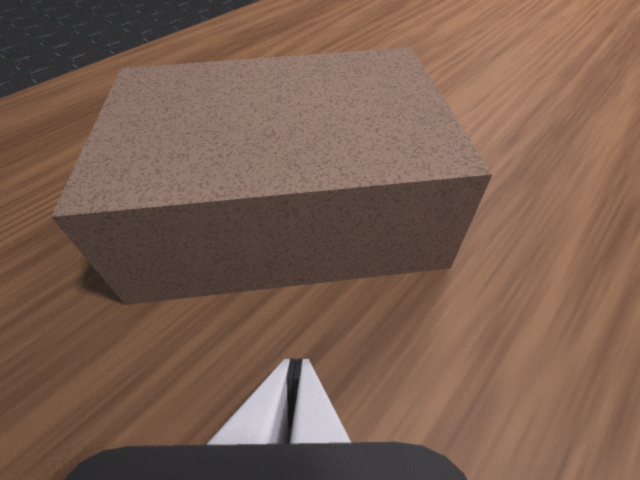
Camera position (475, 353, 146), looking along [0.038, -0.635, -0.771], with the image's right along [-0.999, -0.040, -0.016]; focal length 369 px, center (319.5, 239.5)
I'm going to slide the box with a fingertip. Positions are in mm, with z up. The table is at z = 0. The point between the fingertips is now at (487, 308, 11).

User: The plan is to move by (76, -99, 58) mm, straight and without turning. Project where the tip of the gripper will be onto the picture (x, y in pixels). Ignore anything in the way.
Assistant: (125, 87)

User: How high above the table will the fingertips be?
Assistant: 70 mm

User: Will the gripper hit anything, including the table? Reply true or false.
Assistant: true
